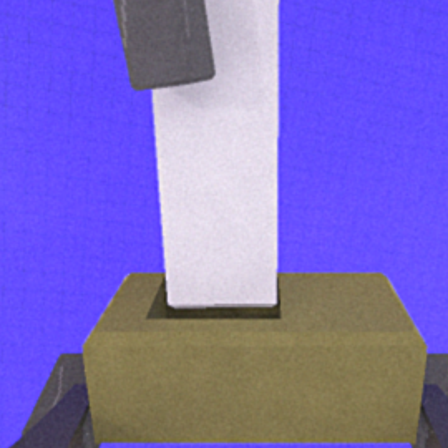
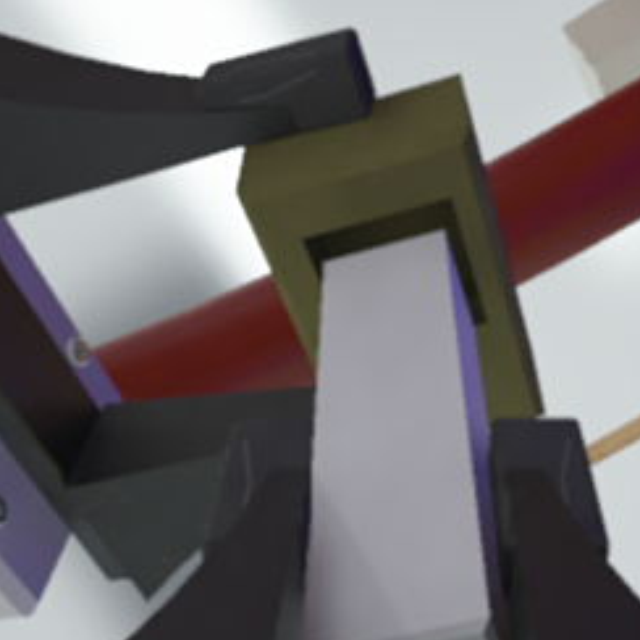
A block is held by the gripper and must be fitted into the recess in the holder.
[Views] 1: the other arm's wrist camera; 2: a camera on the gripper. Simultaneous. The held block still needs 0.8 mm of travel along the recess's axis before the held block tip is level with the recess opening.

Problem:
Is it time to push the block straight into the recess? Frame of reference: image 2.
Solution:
Yes. It's lined up and straight, so slide it straight in.

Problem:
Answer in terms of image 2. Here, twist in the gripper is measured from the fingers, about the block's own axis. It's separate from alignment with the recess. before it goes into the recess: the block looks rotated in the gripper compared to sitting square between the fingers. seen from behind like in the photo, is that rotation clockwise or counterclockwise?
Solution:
counterclockwise

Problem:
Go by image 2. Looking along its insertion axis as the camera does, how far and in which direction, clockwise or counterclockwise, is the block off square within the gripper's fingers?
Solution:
It's 16° counterclockwise off square in the fingers.
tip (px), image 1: (225, 291)
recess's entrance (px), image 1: (217, 296)
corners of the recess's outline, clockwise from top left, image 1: (163, 277), (278, 277), (281, 319), (144, 319)
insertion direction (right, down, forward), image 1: [0.00, 0.90, 0.44]
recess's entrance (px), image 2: (398, 282)
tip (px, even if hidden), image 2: (401, 293)
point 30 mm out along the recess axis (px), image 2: (406, 447)
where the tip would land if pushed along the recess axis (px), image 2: (401, 290)
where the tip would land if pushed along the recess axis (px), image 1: (225, 296)
